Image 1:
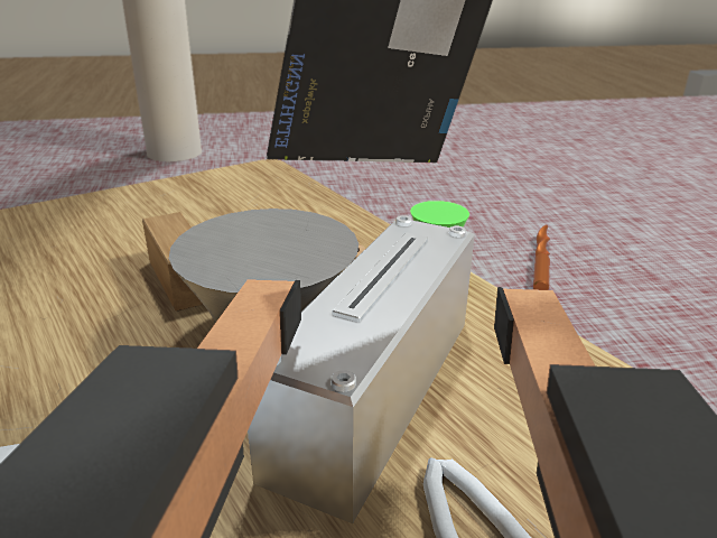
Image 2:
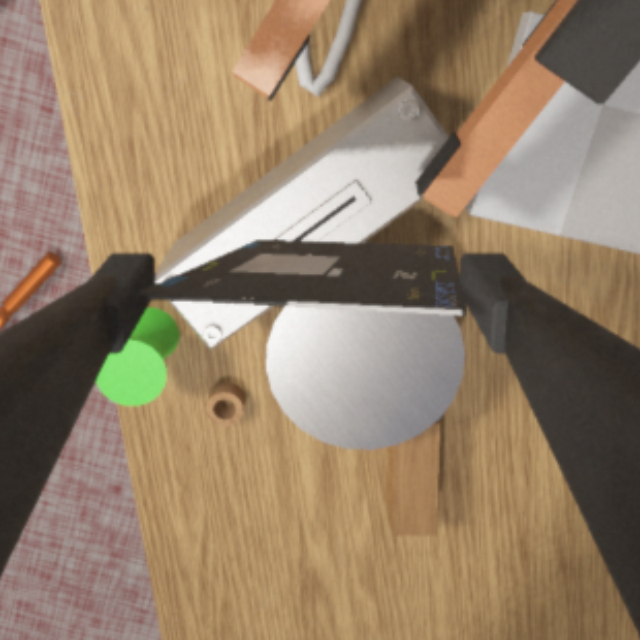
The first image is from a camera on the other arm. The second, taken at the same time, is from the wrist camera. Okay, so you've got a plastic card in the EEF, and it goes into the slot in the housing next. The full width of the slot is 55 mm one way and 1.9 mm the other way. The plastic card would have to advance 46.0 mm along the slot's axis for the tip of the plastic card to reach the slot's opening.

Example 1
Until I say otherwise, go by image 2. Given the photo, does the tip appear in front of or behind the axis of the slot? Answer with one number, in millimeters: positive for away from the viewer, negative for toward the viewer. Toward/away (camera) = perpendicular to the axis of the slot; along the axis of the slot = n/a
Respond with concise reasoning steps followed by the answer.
Image 2: tip at (353, 243), slot at (290, 244)
Image 1: tip at (358, 160), slot at (385, 269)
Let g be the gap along the axis, d the offset away from image 2's camera, and s the offset to the right in image 2
s ≈ 19.2 mm
In image 2 it looks -1.8 mm out along the axis: 0.3 g + 0.95 d - 0.12 s = -1.8
In image 1 it looks 29.7 mm out along the axis: 0.88 g + 0.4 d - 0.26 s = 29.7
Solving: g = 45.7 mm, d = -13.9 mm
Final answer: -13.9
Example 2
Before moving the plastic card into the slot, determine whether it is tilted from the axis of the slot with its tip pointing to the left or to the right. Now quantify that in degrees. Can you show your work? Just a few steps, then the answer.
Tip at (353, 243)
50 mm back along its center line: (326, 270)
If it were straight, that would be at (367, 314)
The difference has a component of 38.8 px to the left
At about 4.8 px/mm, that's 38.8 / 4.8 = 8.1 mm
Its rear end leans asin(8.1 / 50) = 9° that way, so its tip points to the right
Final answer: 9 deg right
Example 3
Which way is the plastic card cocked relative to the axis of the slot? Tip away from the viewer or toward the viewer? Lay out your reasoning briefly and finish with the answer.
Tip at (353, 243)
50 mm back along its center line: (326, 270)
If it were straight, that would be at (367, 314)
The difference has a component of 42.0 px toward the viewer
At about 4.52 px/mm, that's 42.0 / 4.52 = 9.3 mm
Its rear end leans asin(9.3 / 50) = 11° that way, so its tip points away from the viewer
Final answer: away
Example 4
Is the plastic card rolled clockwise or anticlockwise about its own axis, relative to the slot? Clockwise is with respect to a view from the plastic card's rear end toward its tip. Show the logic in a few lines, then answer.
Across its tip, its midline runs from (262, 240) to (447, 247)
Matched to the slot, that would run from (279, 295) to (430, 189)
So it's rolled about 37° clockwise
Final answer: clockwise
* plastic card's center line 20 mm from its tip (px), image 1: (376, 91)
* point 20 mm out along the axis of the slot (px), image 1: (387, 216)
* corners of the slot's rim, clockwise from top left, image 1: (410, 237), (415, 238), (354, 308), (348, 306)
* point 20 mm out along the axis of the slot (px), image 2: (288, 263)
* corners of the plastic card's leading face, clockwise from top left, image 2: (262, 239), (448, 245), (447, 248), (262, 242)
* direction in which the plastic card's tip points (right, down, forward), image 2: [0.17, -0.06, 0.98]
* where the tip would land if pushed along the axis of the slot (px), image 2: (345, 203)
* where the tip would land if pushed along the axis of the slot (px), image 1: (357, 302)
